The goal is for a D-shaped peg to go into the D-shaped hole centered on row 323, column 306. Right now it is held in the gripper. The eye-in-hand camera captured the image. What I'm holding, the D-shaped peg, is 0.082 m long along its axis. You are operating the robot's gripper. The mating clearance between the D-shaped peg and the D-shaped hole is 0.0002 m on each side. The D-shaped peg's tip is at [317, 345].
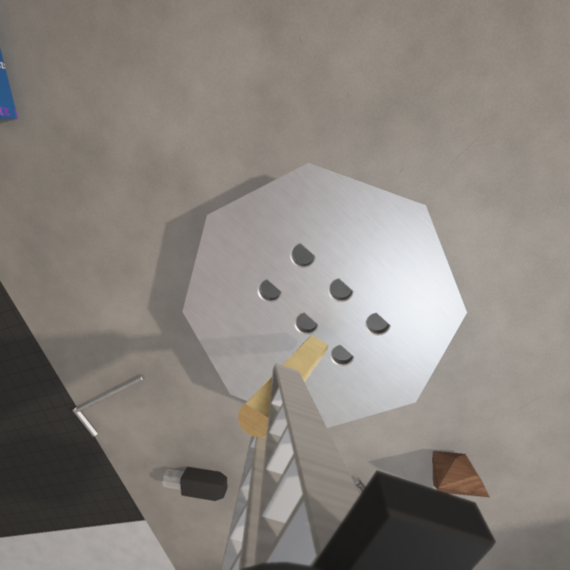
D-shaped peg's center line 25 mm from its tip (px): [303, 360]
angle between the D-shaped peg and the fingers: 22 deg
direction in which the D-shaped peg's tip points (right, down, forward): [0.32, -0.15, 0.94]
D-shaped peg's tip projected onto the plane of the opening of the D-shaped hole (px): [318, 335]
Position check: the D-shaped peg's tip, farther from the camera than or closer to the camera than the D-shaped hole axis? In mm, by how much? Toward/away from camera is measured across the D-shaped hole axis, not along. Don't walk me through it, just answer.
5.0 mm farther
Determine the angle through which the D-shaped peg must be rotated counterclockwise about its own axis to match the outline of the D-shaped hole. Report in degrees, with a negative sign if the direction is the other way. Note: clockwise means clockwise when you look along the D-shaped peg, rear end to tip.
-19
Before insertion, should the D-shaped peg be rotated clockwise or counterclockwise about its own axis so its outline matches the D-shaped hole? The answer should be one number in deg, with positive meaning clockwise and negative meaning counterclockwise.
+19
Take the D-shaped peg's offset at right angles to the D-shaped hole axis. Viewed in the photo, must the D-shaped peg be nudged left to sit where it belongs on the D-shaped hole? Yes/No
Yes
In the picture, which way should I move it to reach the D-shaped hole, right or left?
left
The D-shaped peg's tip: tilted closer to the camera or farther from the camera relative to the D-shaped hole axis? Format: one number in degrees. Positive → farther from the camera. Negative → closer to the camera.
+7
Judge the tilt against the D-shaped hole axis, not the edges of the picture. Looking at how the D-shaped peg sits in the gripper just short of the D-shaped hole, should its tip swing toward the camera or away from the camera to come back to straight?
Its tip should swing 7° toward the camera.
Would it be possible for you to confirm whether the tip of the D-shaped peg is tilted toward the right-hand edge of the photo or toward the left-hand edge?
It is tilted toward the right-hand edge.
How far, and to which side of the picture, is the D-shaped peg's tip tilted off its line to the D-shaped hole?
11° to the right
